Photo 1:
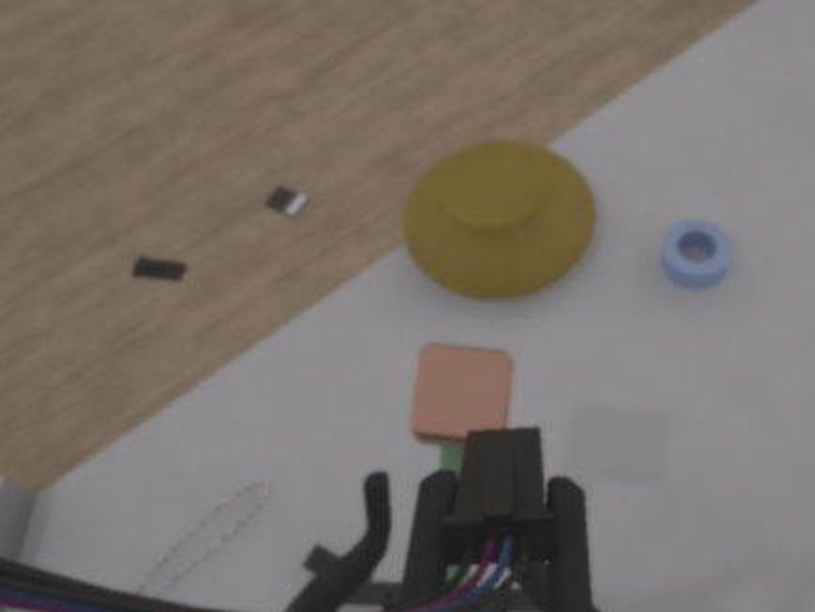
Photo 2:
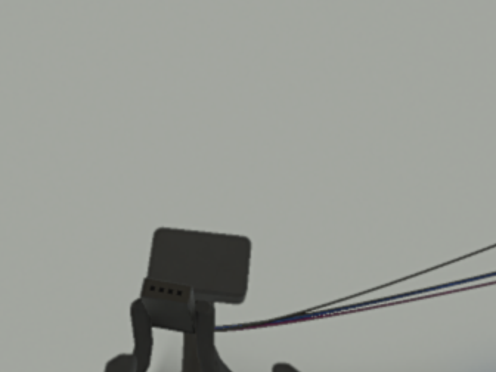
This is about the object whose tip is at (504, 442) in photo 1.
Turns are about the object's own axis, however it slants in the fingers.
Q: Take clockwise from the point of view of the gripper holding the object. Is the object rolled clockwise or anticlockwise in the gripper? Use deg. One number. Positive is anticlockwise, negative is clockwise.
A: 6.7
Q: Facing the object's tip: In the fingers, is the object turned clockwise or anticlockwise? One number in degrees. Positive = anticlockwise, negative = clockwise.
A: -6.7
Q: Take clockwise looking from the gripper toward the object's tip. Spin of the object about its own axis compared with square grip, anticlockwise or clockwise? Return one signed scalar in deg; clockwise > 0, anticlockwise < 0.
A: -6.7
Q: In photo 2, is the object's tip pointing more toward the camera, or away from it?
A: Toward
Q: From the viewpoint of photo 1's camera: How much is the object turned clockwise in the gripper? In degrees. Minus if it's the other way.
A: -6.7
